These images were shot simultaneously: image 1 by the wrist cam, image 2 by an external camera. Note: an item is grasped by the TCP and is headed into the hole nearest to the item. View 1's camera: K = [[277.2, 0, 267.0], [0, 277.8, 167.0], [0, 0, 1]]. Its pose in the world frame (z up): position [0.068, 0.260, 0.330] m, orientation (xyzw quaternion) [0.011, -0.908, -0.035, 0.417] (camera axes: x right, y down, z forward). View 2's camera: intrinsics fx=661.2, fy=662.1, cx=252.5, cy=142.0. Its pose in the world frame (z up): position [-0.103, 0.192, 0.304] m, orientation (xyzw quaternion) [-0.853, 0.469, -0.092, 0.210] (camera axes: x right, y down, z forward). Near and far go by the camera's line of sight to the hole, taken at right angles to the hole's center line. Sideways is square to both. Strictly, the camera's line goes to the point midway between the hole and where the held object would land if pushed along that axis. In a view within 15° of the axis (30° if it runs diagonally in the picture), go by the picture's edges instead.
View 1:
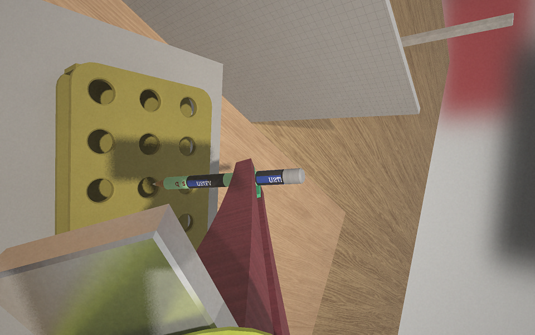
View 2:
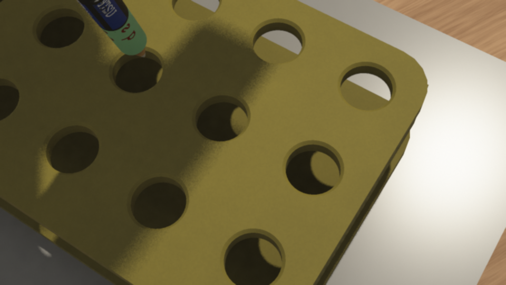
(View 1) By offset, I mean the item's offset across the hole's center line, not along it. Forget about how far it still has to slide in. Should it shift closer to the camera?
No
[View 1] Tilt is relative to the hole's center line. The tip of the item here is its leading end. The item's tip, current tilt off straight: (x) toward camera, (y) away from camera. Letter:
x
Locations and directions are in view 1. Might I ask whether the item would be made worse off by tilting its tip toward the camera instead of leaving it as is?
Yes
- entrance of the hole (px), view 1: [149, 187]
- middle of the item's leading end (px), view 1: [153, 184]
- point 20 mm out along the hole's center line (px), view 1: [162, 191]
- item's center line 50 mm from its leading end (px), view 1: [208, 181]
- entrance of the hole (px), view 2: [136, 69]
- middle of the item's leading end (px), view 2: [143, 55]
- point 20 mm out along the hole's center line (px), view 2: [123, 31]
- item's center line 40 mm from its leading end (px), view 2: [106, 7]
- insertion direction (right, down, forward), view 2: [0.04, 0.44, 0.89]
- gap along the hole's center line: 0.0086 m
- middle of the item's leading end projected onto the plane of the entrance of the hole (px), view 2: [148, 71]
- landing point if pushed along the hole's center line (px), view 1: [147, 182]
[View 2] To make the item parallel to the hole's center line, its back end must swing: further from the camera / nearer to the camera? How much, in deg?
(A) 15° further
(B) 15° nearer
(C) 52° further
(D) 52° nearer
A
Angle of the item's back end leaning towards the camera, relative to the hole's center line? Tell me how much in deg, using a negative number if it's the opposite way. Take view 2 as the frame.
15
